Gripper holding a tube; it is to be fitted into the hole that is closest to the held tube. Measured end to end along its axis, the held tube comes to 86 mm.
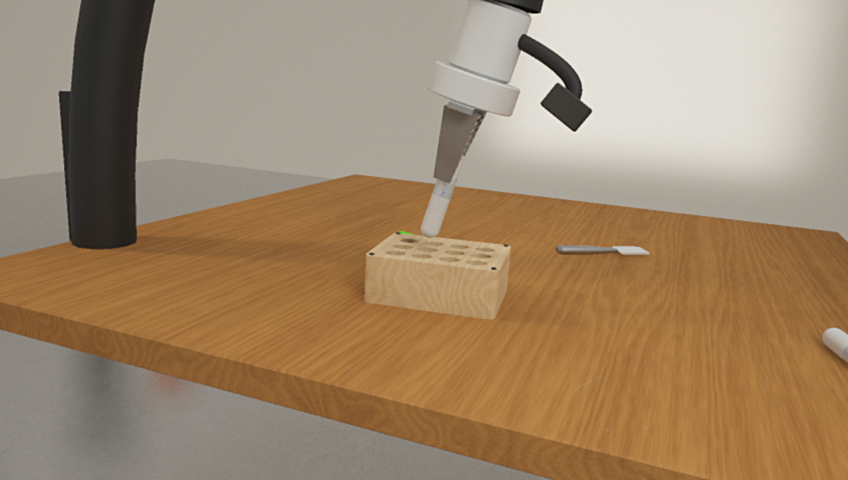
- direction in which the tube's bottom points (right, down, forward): [-0.32, 0.92, 0.23]
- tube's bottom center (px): (427, 237)
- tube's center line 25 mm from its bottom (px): (435, 213)
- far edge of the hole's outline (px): (428, 246)
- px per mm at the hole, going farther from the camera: 0.3
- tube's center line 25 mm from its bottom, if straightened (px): (428, 212)
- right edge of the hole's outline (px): (438, 249)

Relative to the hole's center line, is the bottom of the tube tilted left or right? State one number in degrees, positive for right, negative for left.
-15

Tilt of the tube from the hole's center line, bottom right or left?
left
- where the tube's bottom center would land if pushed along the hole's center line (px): (426, 250)
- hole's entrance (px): (428, 249)

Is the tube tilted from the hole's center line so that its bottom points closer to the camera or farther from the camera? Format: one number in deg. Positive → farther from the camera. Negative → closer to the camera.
0

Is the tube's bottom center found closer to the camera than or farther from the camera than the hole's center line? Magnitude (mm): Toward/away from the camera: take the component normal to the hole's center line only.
Hard to tell from this view: somewhere between 11.0 mm closer and 5.0 mm farther. A closer look or another angle would help.
